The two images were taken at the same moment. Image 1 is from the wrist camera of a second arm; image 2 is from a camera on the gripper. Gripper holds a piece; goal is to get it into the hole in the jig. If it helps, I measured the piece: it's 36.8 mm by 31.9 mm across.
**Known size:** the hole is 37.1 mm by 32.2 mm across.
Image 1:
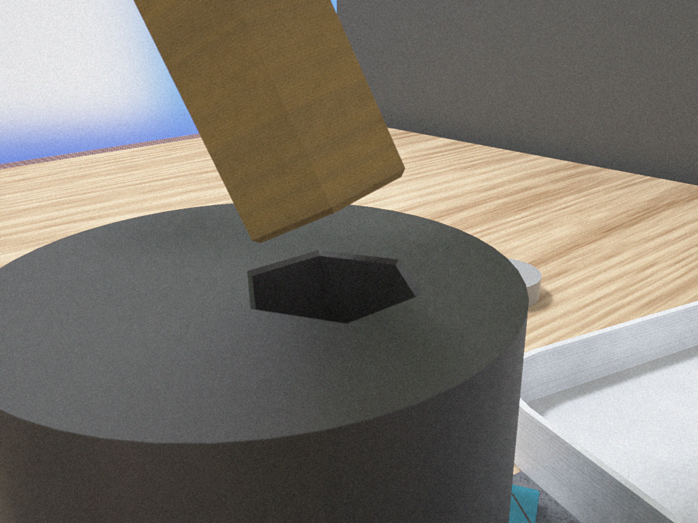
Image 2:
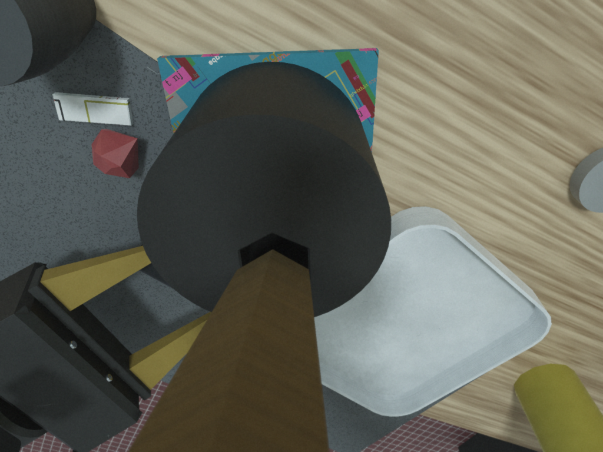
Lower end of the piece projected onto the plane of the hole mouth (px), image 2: (275, 265)
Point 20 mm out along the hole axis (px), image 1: (328, 189)
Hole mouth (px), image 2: (275, 265)
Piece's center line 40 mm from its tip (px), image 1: (240, 18)
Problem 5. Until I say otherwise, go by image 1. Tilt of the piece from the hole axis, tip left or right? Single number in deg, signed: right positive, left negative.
24
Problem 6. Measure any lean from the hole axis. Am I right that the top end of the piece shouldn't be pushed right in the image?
No
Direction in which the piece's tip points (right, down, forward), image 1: [0.42, 0.89, 0.16]
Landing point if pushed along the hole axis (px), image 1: (330, 281)
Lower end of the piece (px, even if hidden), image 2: (273, 288)
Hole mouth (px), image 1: (330, 282)
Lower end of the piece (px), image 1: (328, 207)
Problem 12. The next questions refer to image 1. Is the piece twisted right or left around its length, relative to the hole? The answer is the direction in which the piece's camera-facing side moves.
Left
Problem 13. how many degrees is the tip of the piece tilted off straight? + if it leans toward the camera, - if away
+12°
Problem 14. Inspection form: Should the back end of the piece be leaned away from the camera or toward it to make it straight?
The back end should be leaned 12° toward the camera.
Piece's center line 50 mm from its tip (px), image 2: (264, 332)
